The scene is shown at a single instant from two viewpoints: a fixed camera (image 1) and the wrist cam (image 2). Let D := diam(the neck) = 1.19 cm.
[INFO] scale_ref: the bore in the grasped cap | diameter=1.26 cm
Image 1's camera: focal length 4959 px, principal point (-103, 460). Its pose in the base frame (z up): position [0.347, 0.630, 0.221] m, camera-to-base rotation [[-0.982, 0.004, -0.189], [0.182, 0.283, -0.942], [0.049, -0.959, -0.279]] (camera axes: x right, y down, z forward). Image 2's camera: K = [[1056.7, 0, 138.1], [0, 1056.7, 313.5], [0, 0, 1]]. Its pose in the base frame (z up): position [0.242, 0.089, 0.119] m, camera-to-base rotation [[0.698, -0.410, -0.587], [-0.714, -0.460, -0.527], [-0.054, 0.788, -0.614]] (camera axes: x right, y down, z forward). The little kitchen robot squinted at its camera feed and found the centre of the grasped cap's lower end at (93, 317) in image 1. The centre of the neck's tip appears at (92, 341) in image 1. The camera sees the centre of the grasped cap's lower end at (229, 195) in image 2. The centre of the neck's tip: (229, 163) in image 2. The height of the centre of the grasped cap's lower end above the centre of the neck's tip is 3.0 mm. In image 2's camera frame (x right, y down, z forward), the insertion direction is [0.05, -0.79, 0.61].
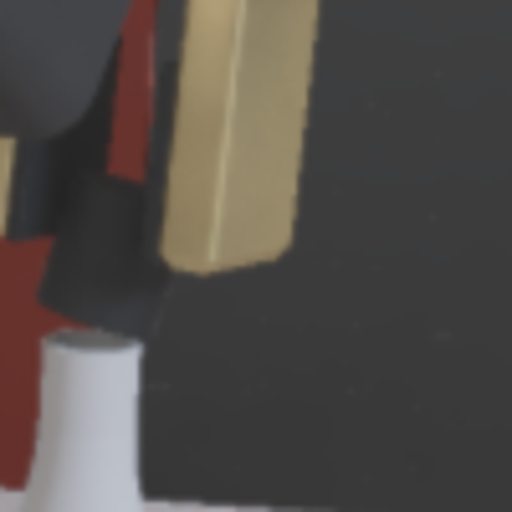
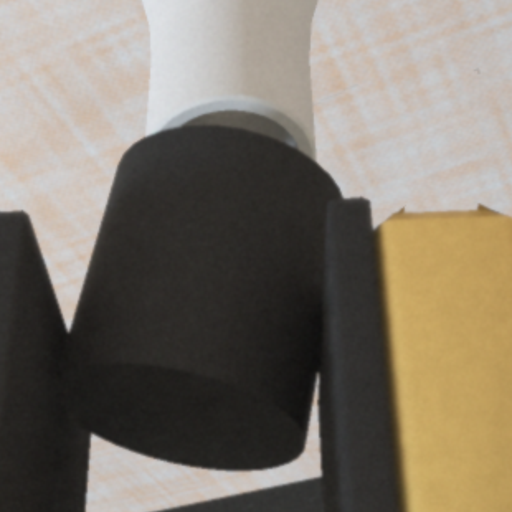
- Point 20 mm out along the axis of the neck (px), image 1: (102, 183)
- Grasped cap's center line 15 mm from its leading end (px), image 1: (131, 203)
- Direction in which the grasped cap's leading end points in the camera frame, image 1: [-0.30, 0.93, 0.21]
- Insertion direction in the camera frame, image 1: [-0.05, 0.96, 0.28]
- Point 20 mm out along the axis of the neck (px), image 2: (229, 406)
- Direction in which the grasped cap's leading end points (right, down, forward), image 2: [0.23, -0.87, 0.44]
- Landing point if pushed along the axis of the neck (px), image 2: (229, 164)
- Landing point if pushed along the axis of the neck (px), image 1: (92, 341)

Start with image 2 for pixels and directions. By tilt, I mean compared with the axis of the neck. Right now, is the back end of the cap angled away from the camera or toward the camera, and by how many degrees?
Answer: Away from the camera, 10 degrees

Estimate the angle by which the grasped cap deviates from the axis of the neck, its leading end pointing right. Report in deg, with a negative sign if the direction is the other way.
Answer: 11

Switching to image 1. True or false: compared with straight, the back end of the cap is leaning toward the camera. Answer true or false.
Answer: false
